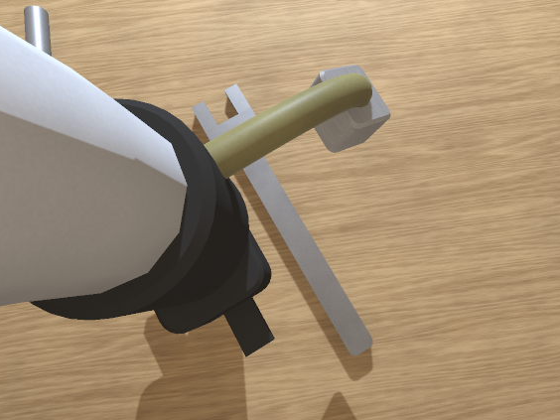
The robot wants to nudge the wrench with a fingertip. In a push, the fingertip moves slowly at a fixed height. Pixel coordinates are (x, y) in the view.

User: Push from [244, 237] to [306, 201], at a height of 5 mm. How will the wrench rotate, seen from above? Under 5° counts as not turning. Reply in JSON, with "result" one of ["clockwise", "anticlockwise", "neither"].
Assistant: {"result": "anticlockwise"}

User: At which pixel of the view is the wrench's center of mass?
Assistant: [277, 203]
